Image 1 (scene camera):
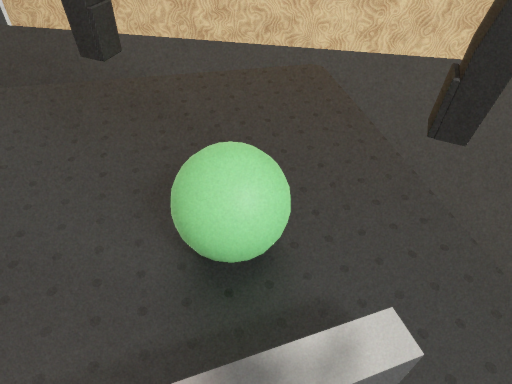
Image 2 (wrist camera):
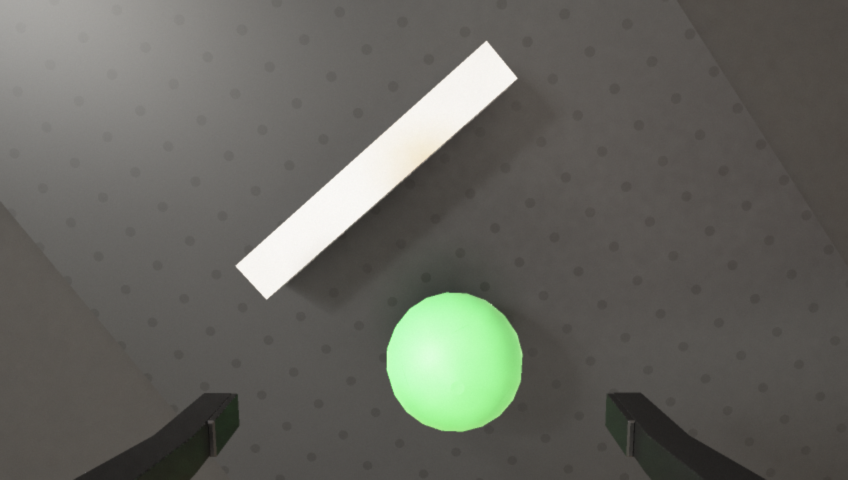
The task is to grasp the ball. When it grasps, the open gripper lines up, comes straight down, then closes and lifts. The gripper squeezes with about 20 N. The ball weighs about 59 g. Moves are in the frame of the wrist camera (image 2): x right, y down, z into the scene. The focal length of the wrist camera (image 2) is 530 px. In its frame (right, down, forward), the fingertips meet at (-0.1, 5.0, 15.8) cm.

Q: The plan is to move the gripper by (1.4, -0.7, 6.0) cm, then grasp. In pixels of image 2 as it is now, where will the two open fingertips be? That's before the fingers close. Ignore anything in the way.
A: (322, 346) and (588, 346)

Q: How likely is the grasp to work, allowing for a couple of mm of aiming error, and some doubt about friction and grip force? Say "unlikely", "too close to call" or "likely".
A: likely

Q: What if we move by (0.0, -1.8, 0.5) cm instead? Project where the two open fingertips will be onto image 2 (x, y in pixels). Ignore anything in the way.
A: (245, 346) and (599, 345)

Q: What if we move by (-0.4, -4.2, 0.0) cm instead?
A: (224, 267) and (590, 266)

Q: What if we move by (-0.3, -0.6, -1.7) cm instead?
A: (207, 407) and (617, 406)

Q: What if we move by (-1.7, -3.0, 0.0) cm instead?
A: (183, 309) and (549, 307)
